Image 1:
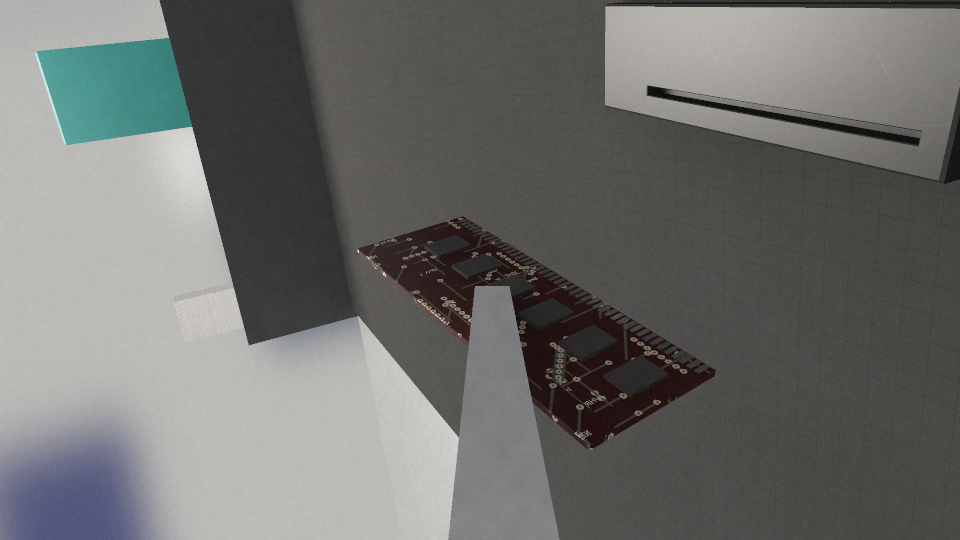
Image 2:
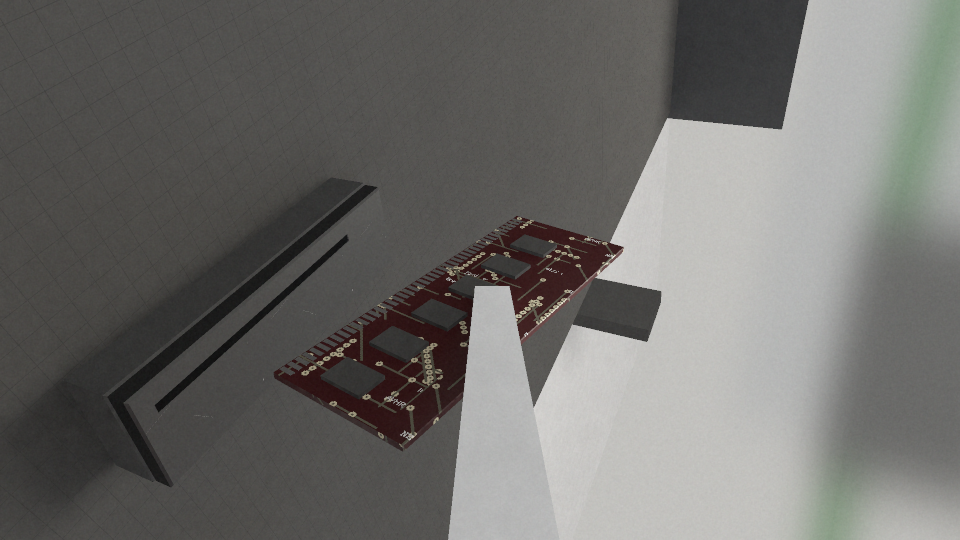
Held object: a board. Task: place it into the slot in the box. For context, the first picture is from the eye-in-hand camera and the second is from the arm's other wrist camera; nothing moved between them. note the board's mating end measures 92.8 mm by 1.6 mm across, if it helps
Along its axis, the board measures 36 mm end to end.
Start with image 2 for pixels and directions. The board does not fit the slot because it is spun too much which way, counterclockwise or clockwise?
clockwise

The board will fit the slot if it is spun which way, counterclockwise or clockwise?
counterclockwise

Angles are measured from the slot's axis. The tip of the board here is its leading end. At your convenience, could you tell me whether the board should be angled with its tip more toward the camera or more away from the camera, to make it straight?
Toward

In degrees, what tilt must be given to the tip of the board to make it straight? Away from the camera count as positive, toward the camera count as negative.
-7°

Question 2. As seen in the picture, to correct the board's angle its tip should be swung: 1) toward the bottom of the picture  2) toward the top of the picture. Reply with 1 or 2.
1

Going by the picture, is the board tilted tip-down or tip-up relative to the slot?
tip-up

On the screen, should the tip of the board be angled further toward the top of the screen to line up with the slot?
No

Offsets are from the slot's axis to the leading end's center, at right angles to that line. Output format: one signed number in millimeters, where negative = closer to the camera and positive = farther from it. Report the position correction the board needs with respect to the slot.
27.8

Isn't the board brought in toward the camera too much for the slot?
Yes

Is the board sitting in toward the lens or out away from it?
in

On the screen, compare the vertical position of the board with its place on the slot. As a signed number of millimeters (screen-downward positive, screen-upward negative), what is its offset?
-19.0 mm
